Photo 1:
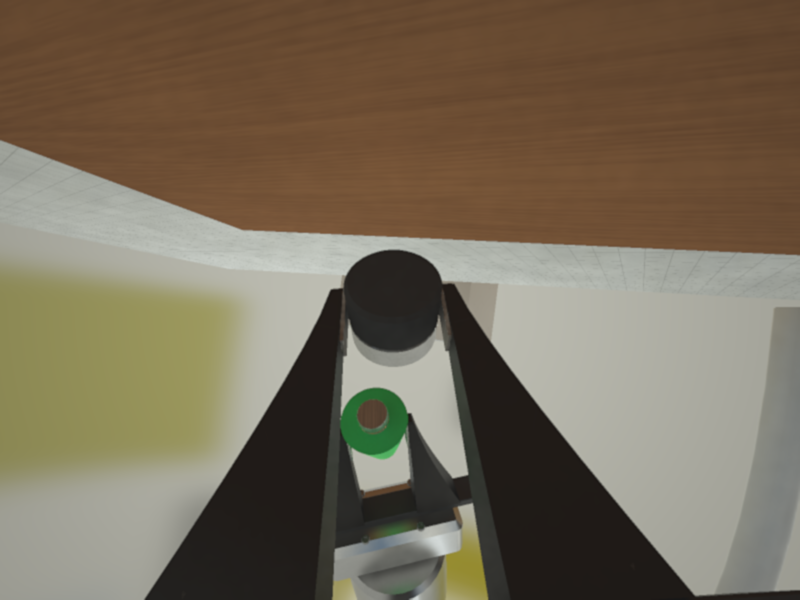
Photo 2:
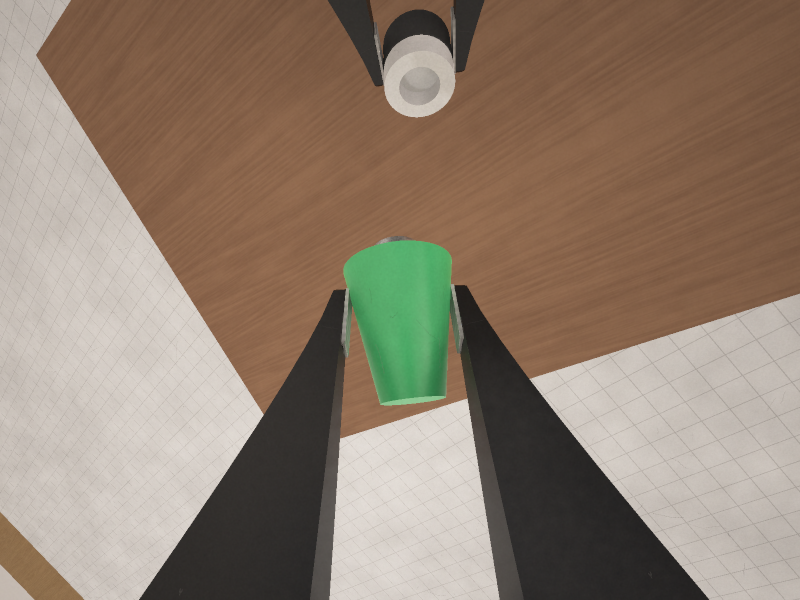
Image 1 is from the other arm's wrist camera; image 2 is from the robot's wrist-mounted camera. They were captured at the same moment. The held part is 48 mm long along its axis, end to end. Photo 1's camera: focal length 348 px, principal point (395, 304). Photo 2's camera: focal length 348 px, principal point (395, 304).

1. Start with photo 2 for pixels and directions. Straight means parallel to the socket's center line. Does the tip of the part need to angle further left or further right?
Further right

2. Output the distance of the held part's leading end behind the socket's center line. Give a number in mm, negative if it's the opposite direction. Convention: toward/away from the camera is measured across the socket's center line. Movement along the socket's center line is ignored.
0
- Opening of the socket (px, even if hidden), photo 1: (394, 329)
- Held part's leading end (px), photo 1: (372, 413)
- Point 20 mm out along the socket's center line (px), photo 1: (395, 359)
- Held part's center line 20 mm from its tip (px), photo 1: (377, 427)
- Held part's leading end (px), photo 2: (395, 248)
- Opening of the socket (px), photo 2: (419, 87)
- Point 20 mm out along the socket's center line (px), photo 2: (422, 126)
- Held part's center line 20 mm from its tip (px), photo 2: (402, 305)
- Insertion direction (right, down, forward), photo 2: [-0.03, -0.94, 0.35]
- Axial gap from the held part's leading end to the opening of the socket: 70 mm
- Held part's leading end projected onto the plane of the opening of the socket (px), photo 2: (389, 91)
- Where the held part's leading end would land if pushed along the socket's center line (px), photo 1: (357, 332)

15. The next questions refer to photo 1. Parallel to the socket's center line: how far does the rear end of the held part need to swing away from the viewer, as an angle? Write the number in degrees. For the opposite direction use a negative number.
-0.1

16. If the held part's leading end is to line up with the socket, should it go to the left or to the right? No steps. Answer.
Right

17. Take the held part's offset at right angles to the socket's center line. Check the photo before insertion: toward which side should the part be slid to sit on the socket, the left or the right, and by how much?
The right, 12 mm
